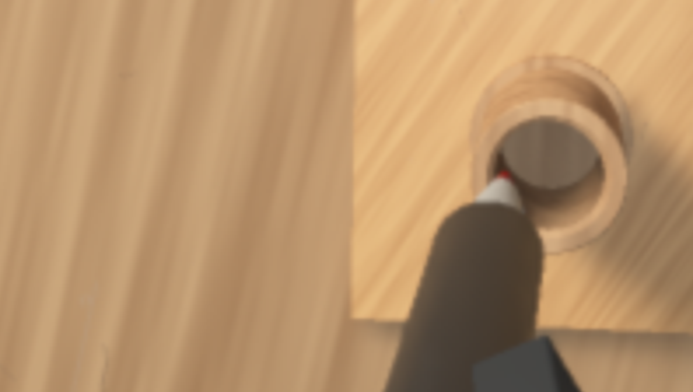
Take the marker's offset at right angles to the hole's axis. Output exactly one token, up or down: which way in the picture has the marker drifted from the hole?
up
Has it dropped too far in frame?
No
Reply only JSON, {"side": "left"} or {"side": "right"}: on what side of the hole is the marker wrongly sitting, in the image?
{"side": "left"}
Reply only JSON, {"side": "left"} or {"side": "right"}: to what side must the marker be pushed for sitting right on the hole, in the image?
{"side": "right"}
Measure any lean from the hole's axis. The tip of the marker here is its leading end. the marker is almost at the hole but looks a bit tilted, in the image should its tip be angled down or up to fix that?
its tip should be angled down.
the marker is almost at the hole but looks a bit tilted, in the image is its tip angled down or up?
its tip is angled up.
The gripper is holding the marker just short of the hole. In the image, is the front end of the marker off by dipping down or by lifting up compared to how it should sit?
up
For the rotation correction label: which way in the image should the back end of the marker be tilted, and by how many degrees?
Right, 2°
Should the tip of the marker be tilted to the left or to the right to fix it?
The tip should be tilted to the left.
